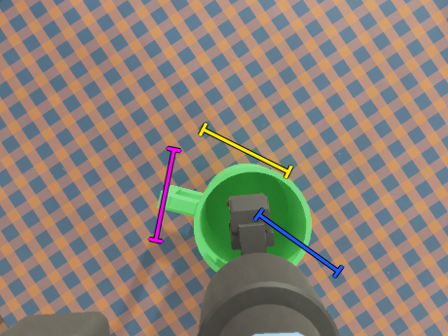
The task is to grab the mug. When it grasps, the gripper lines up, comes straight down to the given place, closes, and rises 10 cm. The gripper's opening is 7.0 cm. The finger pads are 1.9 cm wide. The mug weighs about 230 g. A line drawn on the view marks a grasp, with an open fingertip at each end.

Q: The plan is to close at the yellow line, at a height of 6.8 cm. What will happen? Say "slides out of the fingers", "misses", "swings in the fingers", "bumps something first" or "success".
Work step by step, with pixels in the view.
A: Open fingertips: [203, 129] and [288, 172]
Way in: a finger hits the mug at [290, 181].
Answer: bumps something first
